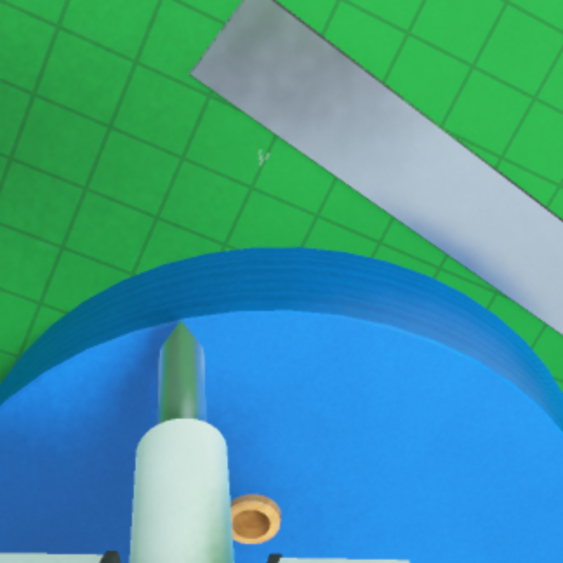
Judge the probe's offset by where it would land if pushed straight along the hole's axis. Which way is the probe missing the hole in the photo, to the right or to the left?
It's missing it to the left.
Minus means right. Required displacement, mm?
-17.6 mm
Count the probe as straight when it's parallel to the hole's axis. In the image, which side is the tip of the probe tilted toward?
Left
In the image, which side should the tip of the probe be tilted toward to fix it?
Right
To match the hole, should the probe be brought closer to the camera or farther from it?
Farther
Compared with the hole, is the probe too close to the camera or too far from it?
Too close
